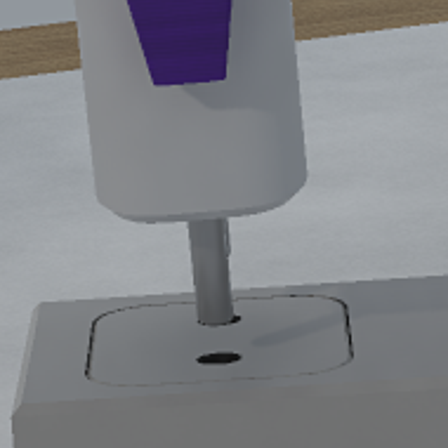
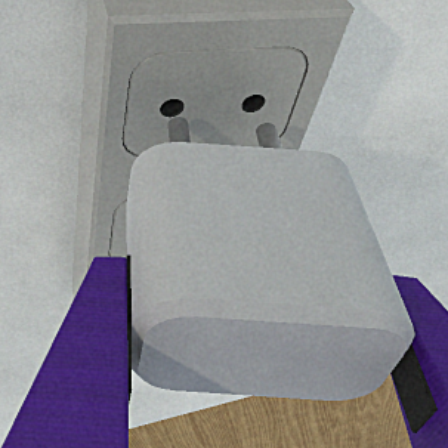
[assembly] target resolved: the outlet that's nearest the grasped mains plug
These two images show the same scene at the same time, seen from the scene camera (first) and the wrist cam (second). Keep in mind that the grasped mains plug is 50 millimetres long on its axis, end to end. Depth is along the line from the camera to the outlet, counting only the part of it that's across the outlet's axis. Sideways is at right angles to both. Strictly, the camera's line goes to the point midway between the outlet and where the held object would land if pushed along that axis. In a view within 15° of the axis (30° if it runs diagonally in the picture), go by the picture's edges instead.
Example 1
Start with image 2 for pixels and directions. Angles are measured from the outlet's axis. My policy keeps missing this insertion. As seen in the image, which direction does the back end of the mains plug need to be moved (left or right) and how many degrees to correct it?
Right, 9 degrees
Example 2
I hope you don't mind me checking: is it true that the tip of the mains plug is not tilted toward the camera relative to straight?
Yes
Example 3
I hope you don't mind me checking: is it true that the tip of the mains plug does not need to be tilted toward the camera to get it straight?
No
